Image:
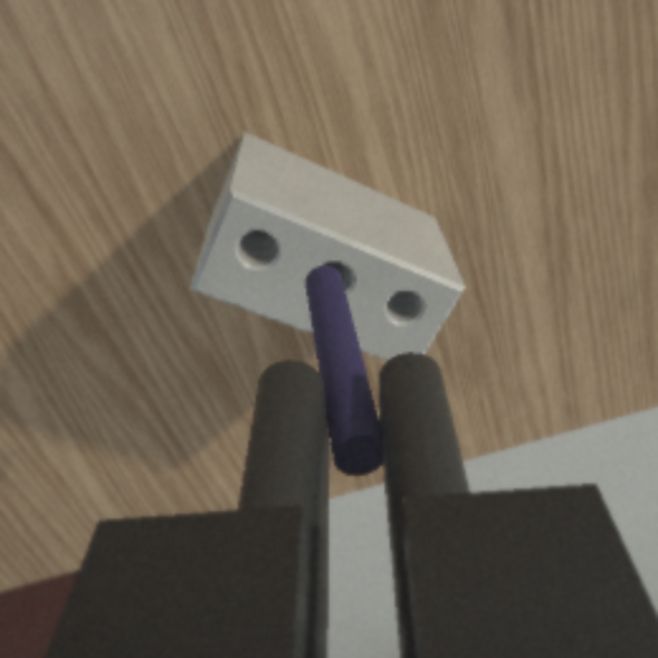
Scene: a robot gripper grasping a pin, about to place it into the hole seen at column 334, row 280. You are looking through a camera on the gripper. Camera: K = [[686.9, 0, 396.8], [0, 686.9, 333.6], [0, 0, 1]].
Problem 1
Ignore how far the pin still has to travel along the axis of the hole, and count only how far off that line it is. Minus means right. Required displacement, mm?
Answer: -2 mm

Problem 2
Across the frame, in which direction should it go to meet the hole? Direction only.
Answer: right

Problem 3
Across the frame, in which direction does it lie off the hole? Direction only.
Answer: left

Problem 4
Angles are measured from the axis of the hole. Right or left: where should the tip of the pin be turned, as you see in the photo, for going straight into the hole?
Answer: right

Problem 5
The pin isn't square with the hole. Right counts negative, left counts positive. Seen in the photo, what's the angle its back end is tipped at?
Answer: -4°

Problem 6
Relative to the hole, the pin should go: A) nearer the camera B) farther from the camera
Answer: B

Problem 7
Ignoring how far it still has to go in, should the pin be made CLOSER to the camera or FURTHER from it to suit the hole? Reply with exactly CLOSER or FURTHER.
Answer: FURTHER
